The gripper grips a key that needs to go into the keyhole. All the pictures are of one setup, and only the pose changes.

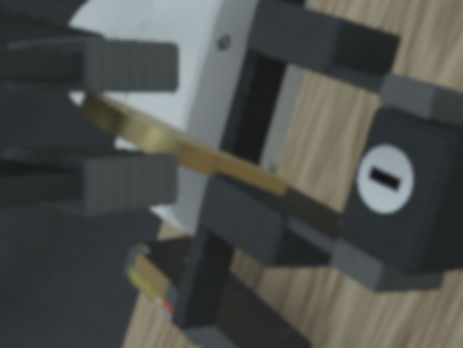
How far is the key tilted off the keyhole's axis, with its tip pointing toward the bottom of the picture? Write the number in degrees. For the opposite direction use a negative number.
12.3
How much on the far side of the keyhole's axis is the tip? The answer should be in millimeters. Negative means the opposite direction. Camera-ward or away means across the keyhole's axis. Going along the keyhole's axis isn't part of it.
3.8
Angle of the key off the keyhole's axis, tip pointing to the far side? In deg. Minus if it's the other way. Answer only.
4.7
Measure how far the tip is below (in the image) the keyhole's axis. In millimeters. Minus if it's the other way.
2.3
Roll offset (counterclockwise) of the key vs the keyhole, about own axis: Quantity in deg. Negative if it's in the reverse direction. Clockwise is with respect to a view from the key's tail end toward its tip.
-1.3

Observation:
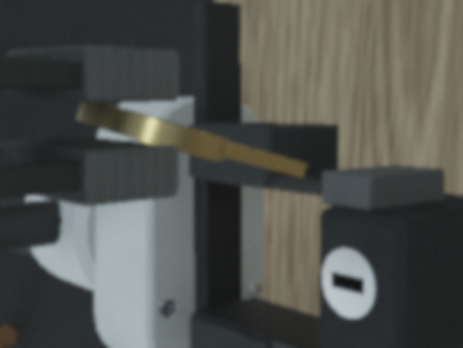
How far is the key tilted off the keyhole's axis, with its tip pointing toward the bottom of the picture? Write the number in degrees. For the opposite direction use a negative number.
13.8
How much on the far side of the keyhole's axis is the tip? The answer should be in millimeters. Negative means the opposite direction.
-7.8
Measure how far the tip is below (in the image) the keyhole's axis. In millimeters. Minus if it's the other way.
-22.6
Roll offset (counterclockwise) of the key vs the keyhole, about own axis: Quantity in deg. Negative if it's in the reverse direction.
-8.1

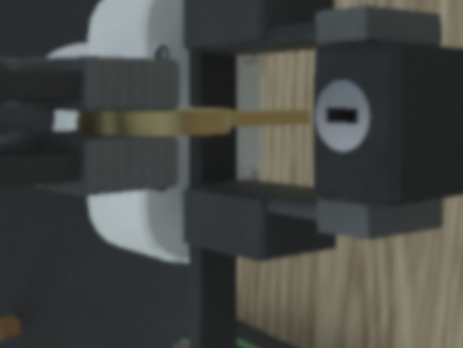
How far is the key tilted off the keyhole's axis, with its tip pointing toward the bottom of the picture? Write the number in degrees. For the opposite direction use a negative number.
0.0
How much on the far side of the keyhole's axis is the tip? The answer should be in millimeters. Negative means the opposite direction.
0.0
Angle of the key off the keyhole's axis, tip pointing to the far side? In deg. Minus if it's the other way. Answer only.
0.0
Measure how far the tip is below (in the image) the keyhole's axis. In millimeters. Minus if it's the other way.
0.0
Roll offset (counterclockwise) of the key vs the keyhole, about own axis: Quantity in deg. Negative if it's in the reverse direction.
0.0

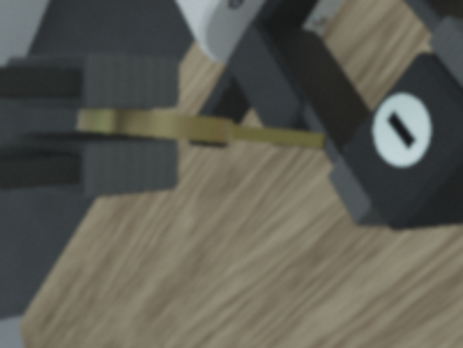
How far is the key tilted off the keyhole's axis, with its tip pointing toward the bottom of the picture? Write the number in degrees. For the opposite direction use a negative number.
3.1
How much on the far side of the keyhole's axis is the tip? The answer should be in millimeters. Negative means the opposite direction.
2.8
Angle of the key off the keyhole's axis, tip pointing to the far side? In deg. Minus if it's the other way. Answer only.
-3.5
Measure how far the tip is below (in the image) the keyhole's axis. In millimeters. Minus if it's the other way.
2.6
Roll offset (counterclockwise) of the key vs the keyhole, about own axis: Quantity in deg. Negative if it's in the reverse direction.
43.5

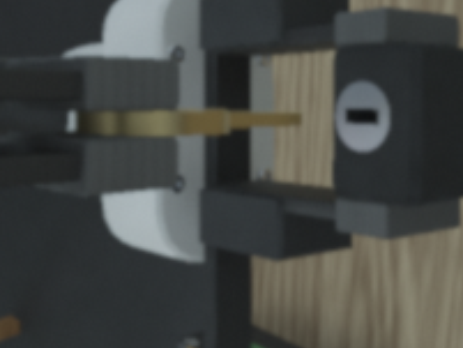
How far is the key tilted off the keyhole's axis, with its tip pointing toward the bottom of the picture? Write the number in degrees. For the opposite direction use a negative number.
0.3
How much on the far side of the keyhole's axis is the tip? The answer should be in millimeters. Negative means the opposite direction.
4.3
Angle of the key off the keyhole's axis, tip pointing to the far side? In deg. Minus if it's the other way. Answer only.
3.6
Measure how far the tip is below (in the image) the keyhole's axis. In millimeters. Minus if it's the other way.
0.0
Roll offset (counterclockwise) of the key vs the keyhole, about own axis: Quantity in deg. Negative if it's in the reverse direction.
0.0

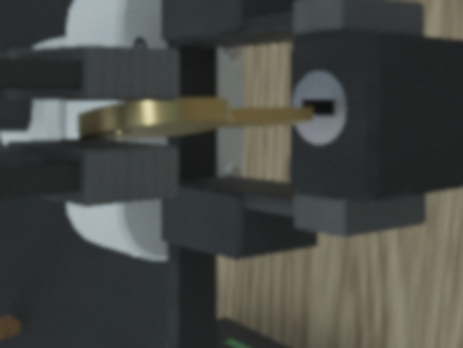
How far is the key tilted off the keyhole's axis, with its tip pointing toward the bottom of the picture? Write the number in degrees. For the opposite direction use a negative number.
0.2
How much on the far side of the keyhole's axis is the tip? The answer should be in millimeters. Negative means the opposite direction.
-0.2
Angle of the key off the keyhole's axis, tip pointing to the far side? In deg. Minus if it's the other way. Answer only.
-1.2
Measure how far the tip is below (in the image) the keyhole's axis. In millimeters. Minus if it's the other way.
1.7
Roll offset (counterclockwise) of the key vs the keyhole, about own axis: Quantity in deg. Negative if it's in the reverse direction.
10.2

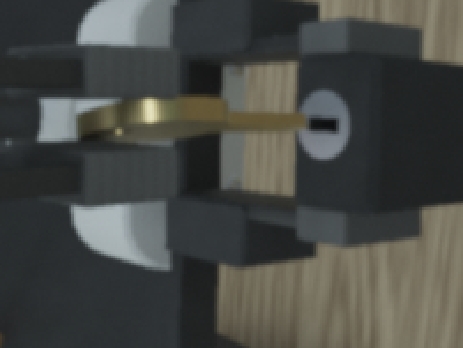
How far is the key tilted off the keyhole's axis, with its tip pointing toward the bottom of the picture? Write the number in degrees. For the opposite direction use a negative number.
0.2
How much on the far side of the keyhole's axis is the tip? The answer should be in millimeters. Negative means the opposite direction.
-3.7
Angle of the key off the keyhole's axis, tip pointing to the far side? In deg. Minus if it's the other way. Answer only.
0.7
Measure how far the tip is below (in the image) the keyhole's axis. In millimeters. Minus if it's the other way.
-0.1
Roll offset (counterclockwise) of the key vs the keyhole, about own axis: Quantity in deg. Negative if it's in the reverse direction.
11.7

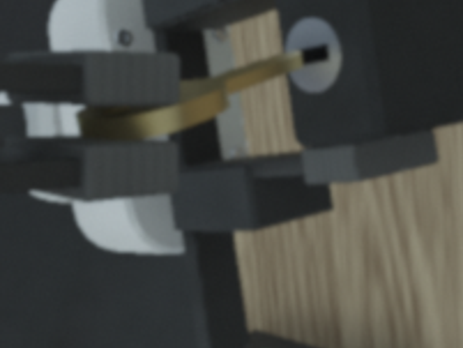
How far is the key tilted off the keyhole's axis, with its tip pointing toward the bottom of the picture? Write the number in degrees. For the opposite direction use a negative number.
-10.7
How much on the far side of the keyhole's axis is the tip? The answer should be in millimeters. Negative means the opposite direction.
3.0
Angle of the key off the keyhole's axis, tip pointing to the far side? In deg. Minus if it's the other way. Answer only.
0.9
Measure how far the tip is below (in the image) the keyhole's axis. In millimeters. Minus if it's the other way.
0.2
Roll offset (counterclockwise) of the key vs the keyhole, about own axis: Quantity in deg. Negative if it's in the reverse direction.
-7.0
